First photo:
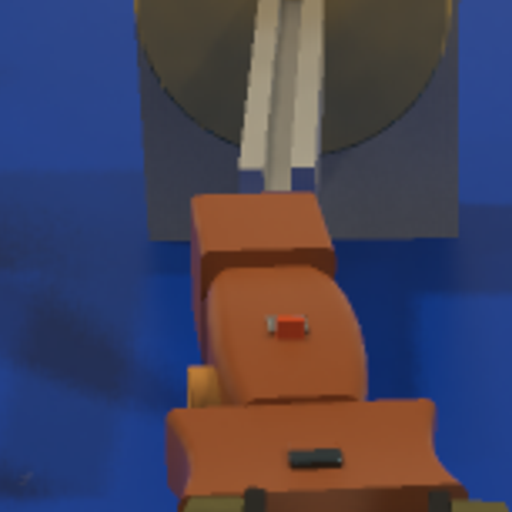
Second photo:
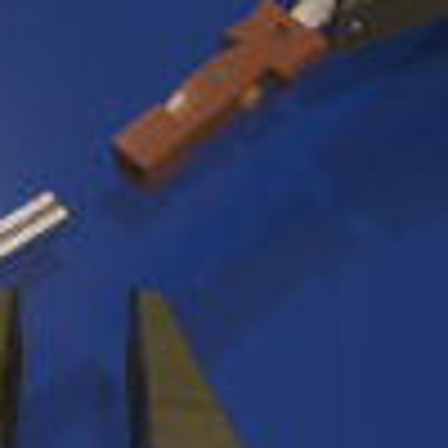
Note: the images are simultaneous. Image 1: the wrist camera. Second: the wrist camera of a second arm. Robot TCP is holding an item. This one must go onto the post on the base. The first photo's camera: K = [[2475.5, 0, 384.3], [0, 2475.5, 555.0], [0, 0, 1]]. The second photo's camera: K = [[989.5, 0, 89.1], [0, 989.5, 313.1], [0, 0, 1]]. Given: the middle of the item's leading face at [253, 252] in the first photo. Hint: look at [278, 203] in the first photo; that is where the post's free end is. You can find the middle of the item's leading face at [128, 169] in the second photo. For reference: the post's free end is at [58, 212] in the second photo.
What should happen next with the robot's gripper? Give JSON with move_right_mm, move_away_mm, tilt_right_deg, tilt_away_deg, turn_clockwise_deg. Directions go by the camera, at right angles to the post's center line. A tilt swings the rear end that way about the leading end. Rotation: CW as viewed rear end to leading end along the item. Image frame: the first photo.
{"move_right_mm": 1.9, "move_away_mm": 2.8, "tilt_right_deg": -7, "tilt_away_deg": 4, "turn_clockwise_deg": -2}
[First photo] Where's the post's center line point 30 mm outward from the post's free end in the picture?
[267, 336]
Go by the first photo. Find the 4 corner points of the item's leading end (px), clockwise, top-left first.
[189, 194], [316, 190], [316, 309], [192, 313]
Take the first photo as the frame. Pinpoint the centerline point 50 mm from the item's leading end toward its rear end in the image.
[312, 487]
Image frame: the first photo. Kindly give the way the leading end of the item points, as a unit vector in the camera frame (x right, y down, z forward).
[-0.13, -0.45, 0.88]
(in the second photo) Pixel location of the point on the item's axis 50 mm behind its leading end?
[273, 46]
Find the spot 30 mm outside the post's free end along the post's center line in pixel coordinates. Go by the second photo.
[161, 148]
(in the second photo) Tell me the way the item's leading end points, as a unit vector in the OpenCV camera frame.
[-0.72, 0.64, -0.28]
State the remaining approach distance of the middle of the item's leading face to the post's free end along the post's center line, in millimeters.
19 mm
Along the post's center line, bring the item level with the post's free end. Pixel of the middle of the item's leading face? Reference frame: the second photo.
[62, 209]
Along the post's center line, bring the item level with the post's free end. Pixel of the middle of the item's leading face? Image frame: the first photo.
[261, 175]
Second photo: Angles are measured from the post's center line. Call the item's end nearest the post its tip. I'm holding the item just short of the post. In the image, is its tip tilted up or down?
Down
